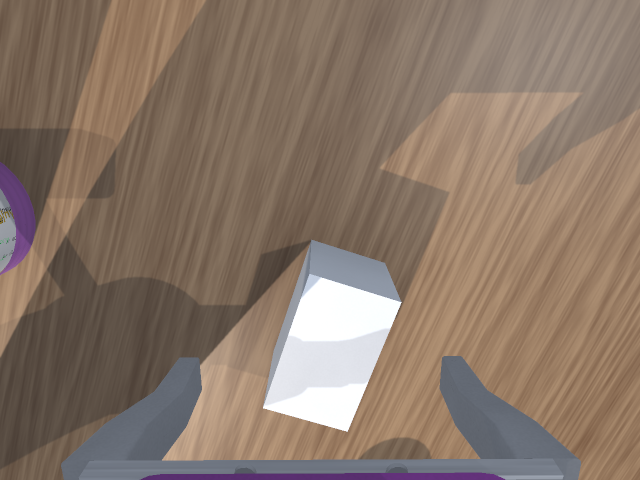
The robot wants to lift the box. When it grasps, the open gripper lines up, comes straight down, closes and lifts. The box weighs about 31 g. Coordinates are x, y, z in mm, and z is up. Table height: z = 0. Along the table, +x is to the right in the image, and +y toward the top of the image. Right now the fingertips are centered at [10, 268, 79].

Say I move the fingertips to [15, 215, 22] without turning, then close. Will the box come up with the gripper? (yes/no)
no

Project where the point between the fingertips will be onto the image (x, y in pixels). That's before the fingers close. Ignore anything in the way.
[329, 402]

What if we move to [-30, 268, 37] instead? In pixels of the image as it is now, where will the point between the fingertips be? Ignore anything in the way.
[228, 320]

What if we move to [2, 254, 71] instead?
[298, 395]

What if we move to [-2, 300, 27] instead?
[293, 244]
